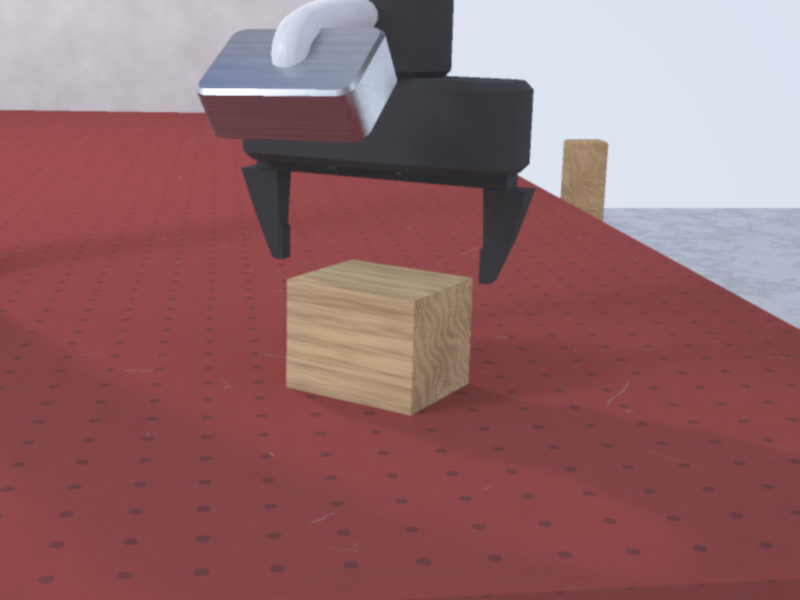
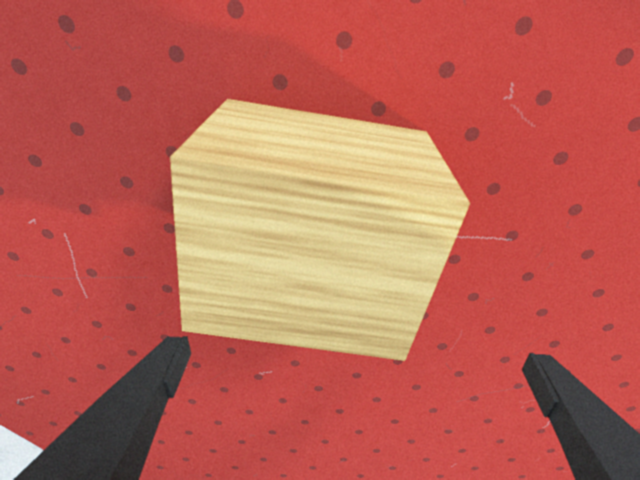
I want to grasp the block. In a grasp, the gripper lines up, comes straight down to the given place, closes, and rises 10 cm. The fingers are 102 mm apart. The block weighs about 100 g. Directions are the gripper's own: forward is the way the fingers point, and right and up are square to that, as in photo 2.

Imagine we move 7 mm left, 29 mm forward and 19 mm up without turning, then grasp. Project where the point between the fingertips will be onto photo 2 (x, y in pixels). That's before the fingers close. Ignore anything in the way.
[336, 245]

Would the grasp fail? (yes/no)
no
